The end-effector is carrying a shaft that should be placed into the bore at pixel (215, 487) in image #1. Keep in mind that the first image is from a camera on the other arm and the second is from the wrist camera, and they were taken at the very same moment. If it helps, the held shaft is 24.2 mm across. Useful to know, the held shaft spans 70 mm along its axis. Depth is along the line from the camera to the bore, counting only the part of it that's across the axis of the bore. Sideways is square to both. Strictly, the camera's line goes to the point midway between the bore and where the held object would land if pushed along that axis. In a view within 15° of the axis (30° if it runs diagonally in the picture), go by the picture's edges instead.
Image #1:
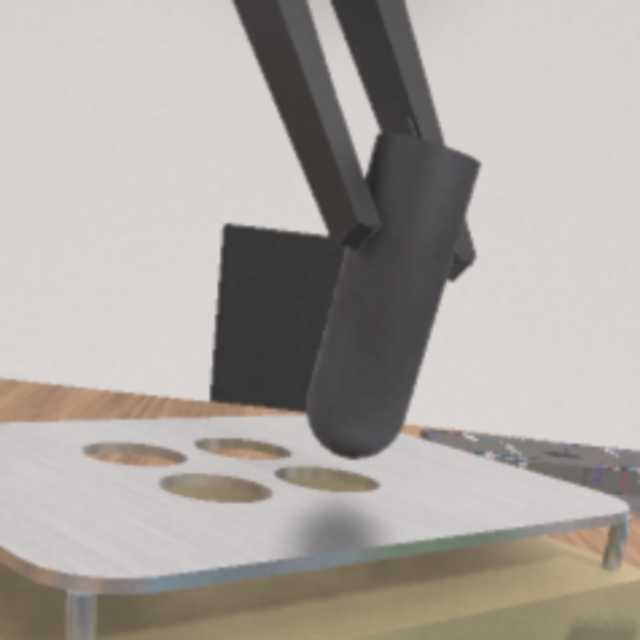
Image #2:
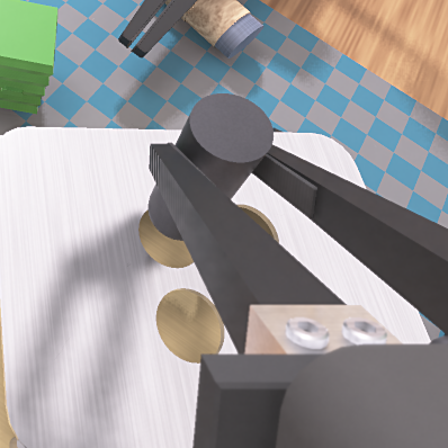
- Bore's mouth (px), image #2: (248, 234)
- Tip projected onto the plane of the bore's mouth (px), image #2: (166, 226)
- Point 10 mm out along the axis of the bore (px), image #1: (219, 443)
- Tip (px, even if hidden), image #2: (173, 220)
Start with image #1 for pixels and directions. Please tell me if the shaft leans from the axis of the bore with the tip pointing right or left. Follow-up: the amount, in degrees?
Left, 9 degrees
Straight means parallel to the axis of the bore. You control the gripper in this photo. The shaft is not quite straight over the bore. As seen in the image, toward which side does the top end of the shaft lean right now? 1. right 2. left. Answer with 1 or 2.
1
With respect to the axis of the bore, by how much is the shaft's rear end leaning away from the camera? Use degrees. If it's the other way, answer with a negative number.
4
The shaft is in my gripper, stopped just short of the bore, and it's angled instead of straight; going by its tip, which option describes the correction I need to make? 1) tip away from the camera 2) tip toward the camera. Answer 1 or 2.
1
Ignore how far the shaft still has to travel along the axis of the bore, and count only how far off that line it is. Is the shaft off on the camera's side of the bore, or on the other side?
the other side
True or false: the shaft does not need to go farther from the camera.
True
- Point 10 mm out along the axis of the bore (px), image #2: (261, 226)
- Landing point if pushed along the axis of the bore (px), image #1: (339, 482)
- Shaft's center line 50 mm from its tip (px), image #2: (211, 159)
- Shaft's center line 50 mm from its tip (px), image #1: (402, 242)
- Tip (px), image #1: (342, 456)
